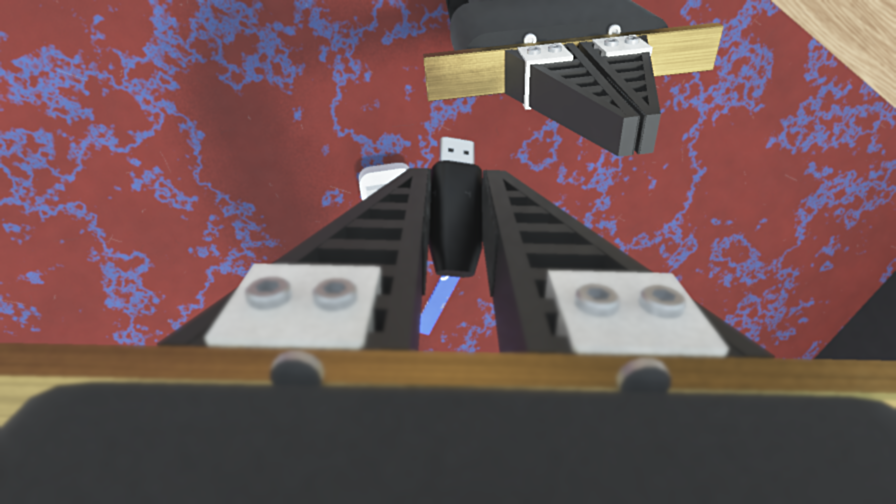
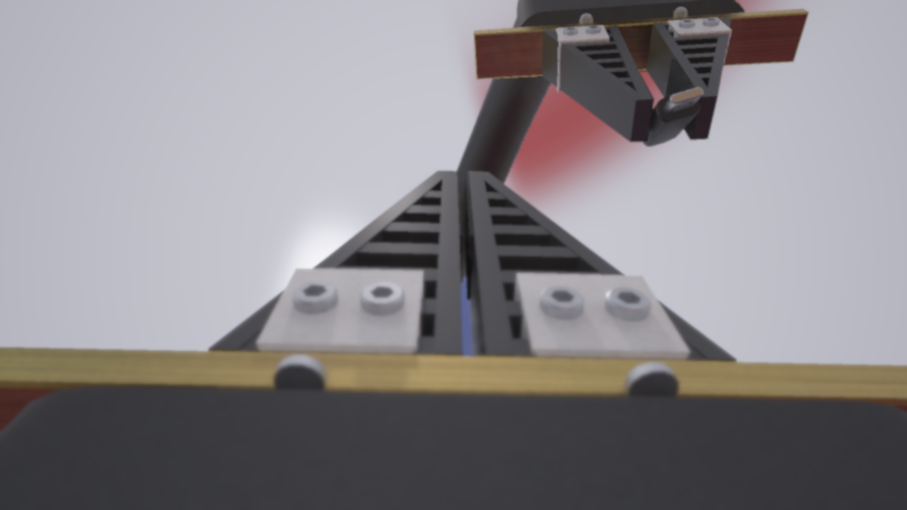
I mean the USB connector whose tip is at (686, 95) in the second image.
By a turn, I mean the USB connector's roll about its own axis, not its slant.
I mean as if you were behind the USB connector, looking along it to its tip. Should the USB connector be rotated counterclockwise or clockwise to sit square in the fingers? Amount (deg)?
counterclockwise, 15°
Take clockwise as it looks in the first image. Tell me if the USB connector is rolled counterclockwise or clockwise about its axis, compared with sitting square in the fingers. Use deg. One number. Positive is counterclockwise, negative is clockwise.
-15
